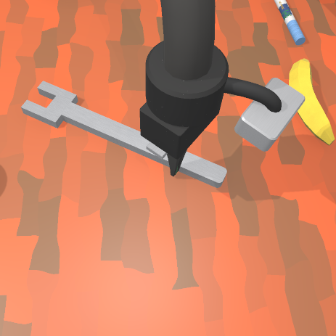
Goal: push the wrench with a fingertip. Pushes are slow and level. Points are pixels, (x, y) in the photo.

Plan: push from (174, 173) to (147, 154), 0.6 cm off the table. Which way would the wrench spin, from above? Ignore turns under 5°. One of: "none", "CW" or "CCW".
none
